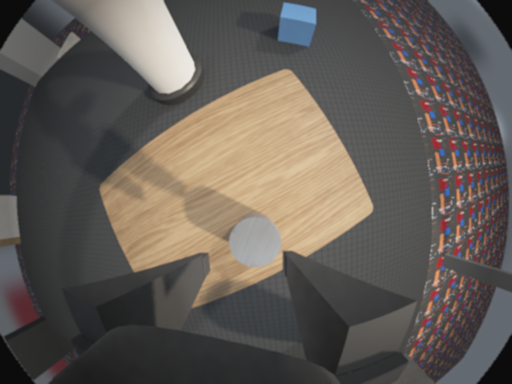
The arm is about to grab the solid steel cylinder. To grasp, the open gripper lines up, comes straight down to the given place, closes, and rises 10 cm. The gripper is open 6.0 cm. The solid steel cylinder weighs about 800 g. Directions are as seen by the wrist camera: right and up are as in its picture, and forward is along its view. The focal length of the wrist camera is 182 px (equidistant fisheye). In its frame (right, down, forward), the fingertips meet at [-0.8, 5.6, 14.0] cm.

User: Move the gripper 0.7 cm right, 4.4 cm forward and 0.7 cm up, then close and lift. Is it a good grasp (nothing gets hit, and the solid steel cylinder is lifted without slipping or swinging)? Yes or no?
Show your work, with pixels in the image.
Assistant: Open fingertips: [225, 240] and [283, 237]
Their height above the table: 3.9 cm
Way in: clear.
The fingers overlap it by 0.9 cm from their tips.
Width at the pads: 5.1 cm
Once gripped, the pads press on it head-on.
Weight: about 800 g
Center of mass: [255, 237], 0.2 cm horizontally from the middle of where it's gripped
The pads can hold that.
Answer: Yes

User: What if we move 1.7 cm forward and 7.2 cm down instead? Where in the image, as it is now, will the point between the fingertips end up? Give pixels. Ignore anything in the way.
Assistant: [247, 317]
